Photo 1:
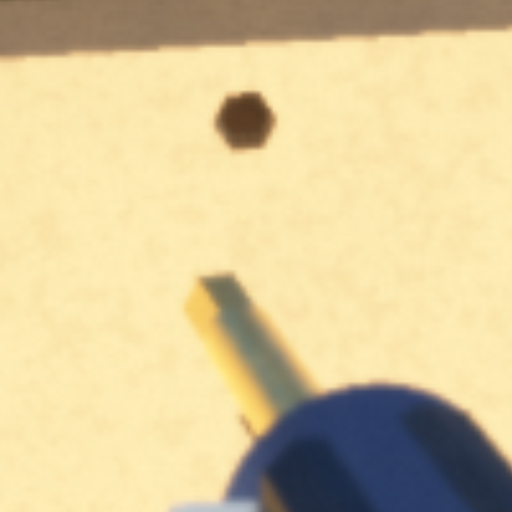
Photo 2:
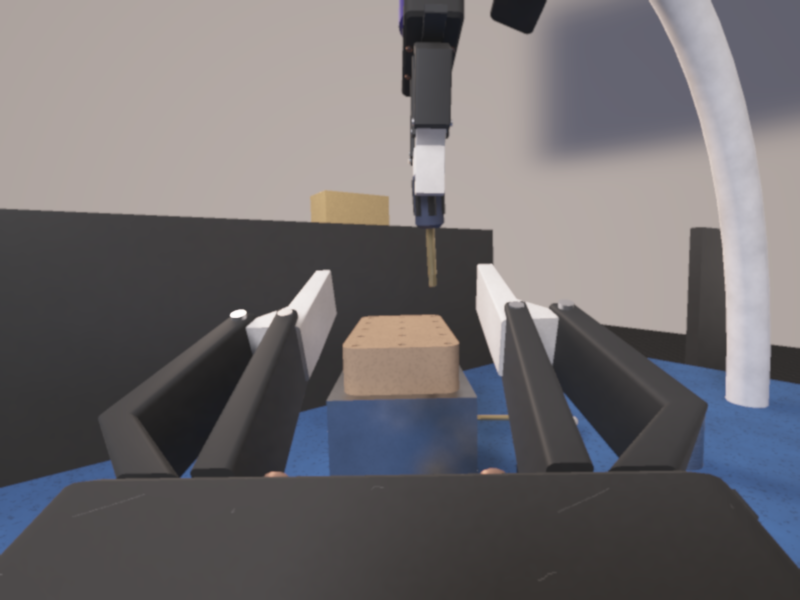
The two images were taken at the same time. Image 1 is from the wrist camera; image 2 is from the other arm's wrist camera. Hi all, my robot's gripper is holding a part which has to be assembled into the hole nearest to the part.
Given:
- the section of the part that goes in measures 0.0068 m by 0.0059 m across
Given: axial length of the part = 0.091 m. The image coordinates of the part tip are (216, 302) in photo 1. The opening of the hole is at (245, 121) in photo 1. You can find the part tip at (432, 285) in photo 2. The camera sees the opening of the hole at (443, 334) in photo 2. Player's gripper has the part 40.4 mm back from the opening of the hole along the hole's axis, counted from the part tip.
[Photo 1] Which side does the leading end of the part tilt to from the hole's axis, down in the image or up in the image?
Up
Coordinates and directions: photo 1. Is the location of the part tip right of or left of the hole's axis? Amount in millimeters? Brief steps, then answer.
Leading end at (216, 302), hole at (245, 121)
Gap along the axis ≈ 40.4 mm
Pushed straight in, it lands at (211, 191)
Its miss has a component of 36.9 px left
Scale that way ≈ 9.16 px/mm
Offset = 36.9 / 9.16 = 4.0 mm
Answer: Left, 4.0 mm
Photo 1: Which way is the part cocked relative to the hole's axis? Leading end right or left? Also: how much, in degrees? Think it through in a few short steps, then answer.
Leading end at (216, 302)
30 mm back along its center line: (295, 420)
If it were straight, that would be at (221, 412)
The difference has a component of 73.1 px right
At about 11.97 px/mm, that's 73.1 / 11.97 = 6.1 mm
Its tail end leans asin(6.1 / 30) = 12° that way, so its leading end points left
Answer: Left, 12°
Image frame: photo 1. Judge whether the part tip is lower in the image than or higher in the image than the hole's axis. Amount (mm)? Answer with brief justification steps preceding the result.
Leading end at (216, 302), hole at (245, 121)
Gap along the axis ≈ 40.4 mm
Pushed straight in, it lands at (211, 191)
Its miss has a component of 68.9 px down in the image
Scale that way ≈ 9.05 px/mm
Offset = 68.9 / 9.05 = 7.6 mm
Answer: Lower, 7.6 mm
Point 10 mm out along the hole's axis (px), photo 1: (247, 144)
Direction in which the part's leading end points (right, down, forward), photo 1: [-0.31, -0.45, 0.84]
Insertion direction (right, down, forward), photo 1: [-0.11, -0.43, 0.89]
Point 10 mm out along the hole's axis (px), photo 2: (442, 322)
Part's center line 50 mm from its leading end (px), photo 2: (429, 225)
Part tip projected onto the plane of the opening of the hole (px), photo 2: (433, 333)
